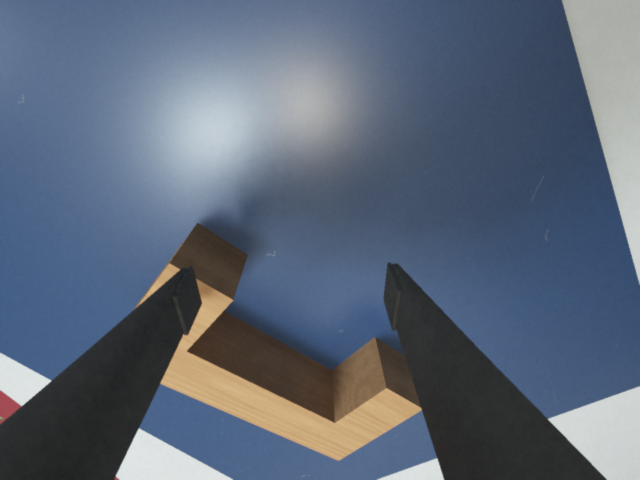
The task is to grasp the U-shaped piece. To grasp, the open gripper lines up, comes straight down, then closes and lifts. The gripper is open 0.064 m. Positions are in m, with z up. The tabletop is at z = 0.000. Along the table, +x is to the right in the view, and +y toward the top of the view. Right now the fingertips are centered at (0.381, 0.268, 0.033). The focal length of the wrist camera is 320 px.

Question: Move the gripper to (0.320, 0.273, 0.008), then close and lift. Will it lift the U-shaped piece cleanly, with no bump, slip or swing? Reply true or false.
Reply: false

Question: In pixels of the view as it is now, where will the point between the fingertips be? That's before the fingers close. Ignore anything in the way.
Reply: (138, 234)

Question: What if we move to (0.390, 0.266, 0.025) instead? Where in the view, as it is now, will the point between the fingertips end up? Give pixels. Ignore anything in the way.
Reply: (317, 271)

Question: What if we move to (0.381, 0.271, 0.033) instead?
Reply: (291, 275)

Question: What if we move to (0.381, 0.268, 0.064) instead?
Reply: (284, 358)

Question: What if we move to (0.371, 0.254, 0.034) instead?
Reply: (264, 316)

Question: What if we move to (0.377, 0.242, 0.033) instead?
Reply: (283, 336)

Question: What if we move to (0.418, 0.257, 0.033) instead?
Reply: (393, 305)
